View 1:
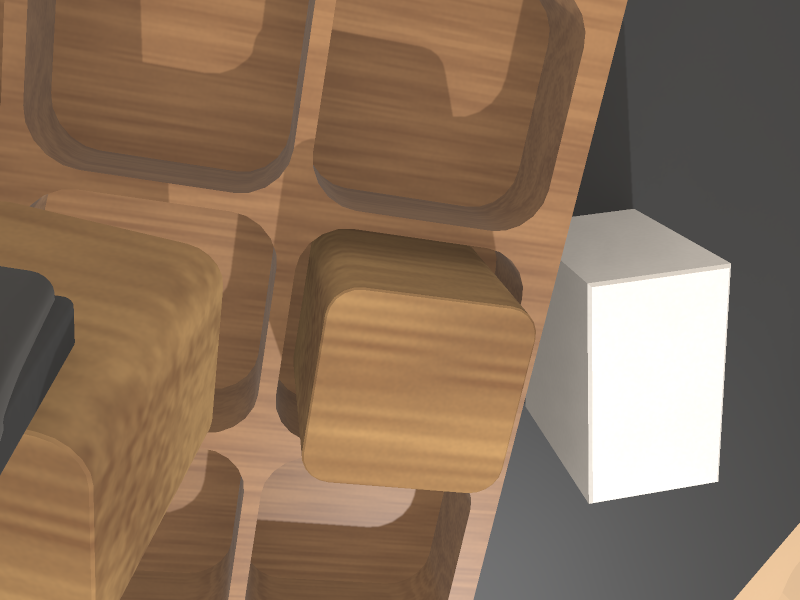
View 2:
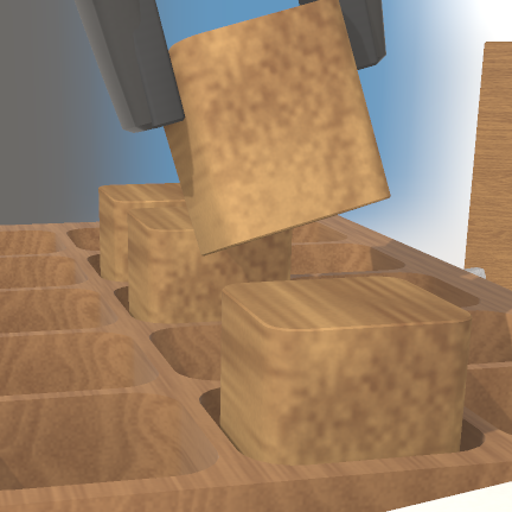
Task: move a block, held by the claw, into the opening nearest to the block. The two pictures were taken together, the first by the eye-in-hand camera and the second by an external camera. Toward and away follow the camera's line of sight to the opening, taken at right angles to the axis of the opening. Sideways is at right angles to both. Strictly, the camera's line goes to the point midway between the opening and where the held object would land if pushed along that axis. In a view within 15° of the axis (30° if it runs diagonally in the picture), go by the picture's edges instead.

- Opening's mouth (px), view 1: [144, 318]
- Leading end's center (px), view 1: [101, 327]
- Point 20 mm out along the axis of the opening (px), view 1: [126, 370]
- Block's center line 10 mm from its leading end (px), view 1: [64, 371]
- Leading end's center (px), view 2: [292, 228]
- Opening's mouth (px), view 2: [259, 348]
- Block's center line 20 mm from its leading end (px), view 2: [263, 125]
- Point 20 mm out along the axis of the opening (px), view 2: [262, 245]
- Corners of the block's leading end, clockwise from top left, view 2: [197, 258], [234, 245], [399, 194], [341, 213]
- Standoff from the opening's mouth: 22.4 mm
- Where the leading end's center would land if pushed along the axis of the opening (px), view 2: [288, 341]
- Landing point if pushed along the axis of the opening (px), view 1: [126, 275]
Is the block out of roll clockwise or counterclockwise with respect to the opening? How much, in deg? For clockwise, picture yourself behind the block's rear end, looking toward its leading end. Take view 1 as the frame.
0°
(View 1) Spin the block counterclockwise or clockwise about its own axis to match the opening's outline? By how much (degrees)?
0°
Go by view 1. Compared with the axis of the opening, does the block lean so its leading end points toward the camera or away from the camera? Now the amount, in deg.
18° toward
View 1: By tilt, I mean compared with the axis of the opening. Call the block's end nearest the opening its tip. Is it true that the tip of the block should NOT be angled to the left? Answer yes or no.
no
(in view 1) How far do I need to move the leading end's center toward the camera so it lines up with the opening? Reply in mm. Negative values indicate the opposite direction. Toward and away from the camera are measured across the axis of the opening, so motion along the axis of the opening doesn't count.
-5.8
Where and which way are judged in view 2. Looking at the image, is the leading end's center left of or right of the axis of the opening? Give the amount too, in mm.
5.6 mm right
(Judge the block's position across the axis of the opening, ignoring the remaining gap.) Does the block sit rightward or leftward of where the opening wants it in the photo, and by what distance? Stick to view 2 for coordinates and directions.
Rightward, 5.6 mm
